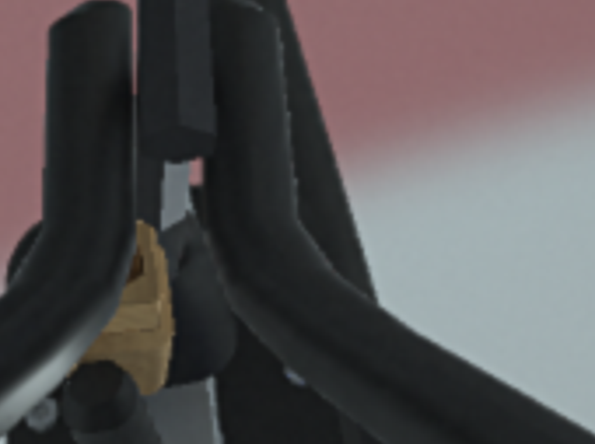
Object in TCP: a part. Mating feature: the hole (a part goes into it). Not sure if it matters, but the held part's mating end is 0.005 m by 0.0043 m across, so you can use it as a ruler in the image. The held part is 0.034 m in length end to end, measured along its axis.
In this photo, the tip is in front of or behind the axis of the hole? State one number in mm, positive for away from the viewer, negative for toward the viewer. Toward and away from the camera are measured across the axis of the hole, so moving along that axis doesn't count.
-0.4
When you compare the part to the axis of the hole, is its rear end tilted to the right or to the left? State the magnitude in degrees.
left, 1 degree
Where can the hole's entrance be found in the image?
(118, 262)
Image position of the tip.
(159, 205)
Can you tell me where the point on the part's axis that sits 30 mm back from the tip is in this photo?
(170, 7)
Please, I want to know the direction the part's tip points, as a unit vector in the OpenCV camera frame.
[-0.06, 0.60, 0.80]
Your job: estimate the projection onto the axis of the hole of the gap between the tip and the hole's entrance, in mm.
13.8 mm
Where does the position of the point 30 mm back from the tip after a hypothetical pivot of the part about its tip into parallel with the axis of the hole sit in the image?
(181, 5)
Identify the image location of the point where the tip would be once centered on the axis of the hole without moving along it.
(122, 197)
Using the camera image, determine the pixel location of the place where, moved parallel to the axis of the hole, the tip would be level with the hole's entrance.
(152, 269)
